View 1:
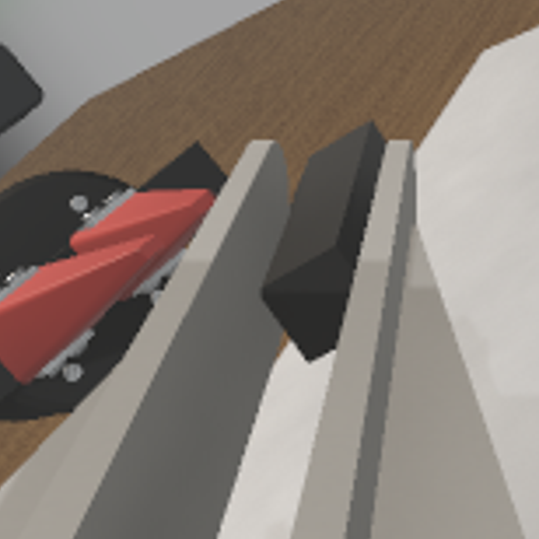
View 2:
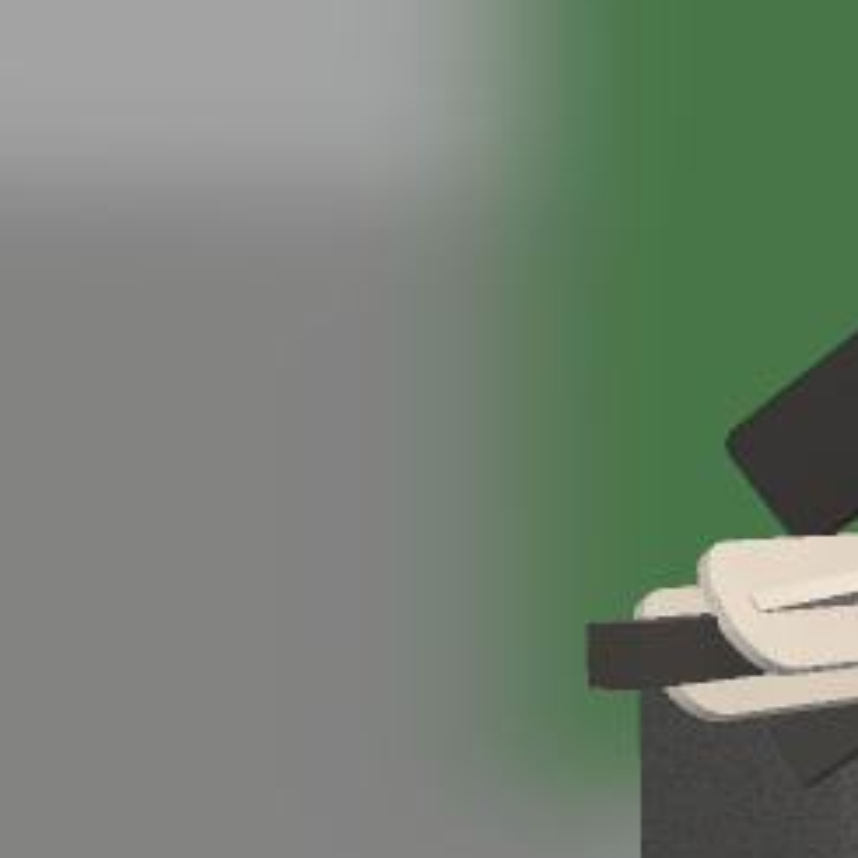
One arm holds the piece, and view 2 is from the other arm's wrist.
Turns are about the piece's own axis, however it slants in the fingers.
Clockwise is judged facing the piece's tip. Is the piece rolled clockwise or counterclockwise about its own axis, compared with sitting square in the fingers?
Clockwise
